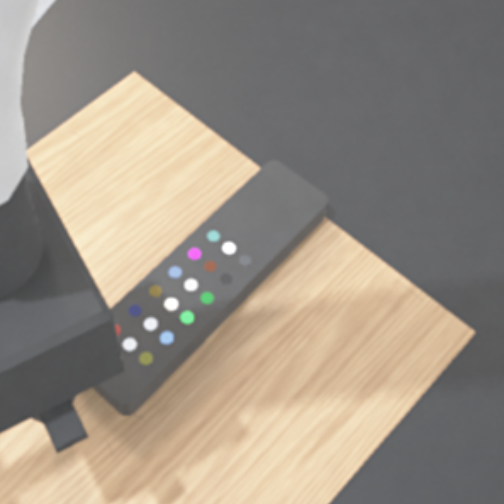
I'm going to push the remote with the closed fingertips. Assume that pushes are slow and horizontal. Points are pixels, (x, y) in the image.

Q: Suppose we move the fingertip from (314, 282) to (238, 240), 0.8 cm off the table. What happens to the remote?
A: It slides, and turns counterclockwise by about 20° (seen from above).
